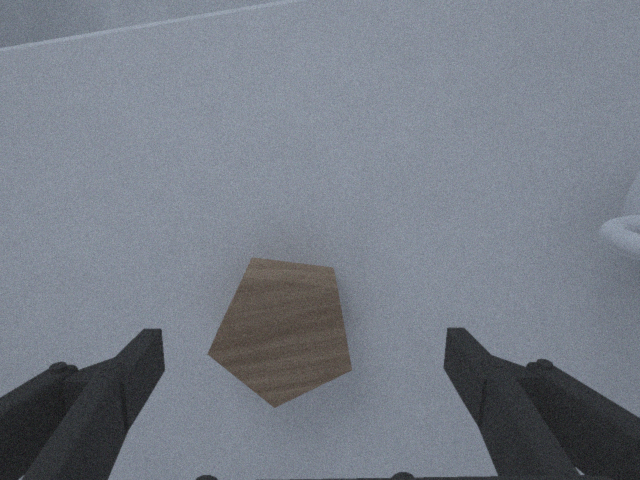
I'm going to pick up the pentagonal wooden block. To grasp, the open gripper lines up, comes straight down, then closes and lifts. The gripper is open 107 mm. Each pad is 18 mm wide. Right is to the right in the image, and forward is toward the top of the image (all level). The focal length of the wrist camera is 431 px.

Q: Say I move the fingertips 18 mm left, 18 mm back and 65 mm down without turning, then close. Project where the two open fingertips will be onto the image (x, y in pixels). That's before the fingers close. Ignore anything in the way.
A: (171, 320) and (371, 320)

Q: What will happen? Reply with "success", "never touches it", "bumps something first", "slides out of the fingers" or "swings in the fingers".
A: success
